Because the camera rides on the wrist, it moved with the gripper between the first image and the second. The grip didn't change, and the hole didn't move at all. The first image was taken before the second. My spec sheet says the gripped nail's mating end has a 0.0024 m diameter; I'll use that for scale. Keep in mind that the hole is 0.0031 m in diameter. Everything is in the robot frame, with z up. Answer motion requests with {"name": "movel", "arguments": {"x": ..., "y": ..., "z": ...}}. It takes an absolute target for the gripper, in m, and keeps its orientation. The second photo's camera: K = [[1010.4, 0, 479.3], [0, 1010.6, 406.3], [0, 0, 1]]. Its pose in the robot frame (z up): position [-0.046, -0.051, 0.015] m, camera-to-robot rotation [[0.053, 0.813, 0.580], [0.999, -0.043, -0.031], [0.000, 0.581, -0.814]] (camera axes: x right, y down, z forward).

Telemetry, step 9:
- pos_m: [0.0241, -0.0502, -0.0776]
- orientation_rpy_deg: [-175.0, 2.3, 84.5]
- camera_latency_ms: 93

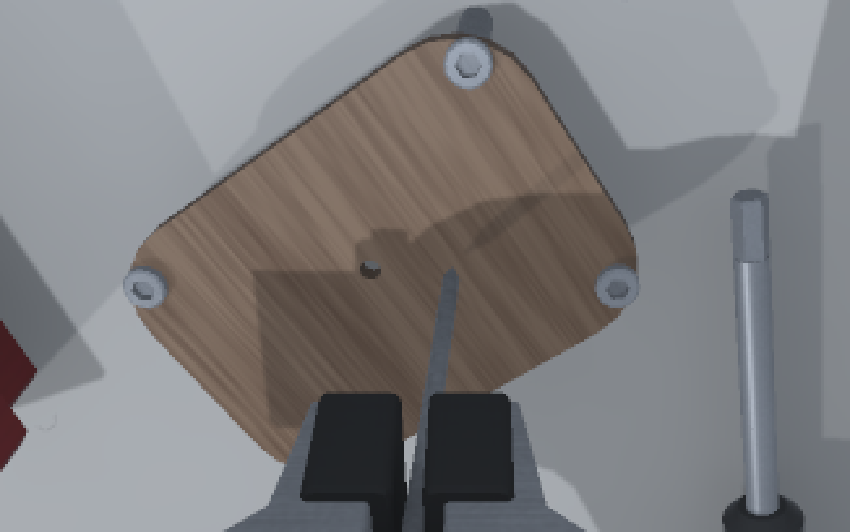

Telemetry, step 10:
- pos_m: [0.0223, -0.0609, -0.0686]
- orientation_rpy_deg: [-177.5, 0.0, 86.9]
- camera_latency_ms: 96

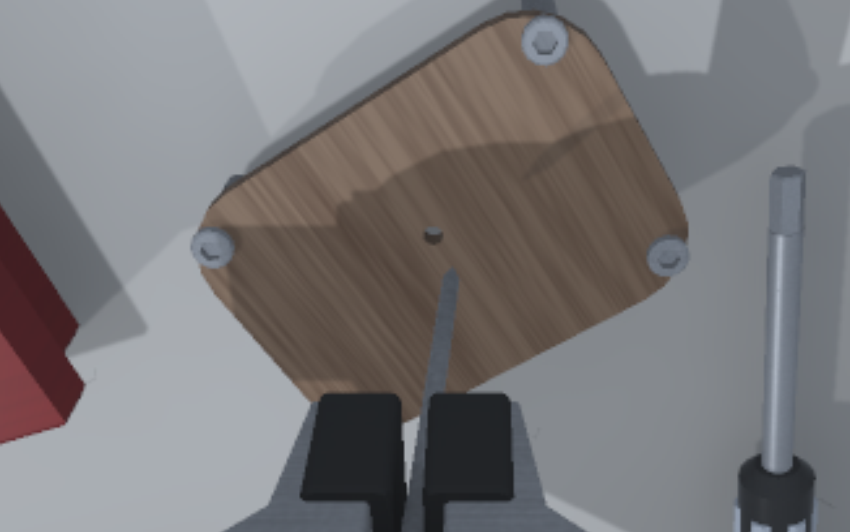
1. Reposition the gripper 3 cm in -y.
{"name": "movel", "arguments": {"x": 0.0223, "y": -0.0909, "z": -0.0686}}

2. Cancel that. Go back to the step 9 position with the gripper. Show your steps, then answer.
Now at [0.0223, -0.0609, -0.0686]
Move by [0.0018, 0.0107, -0.0090]
x: 0.0223 + 0.0018 = 0.0241
y: -0.0609 + 0.0107 = -0.0502
z: -0.0686 - 0.0090 = -0.0776
So: {"name": "movel", "arguments": {"x": 0.0241, "y": -0.0502, "z": -0.0776}}

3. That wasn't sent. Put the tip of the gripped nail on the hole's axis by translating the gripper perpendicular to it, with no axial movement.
{"name": "movel", "arguments": {"x": 0.0222, "y": -0.0641, "z": -0.0686}}
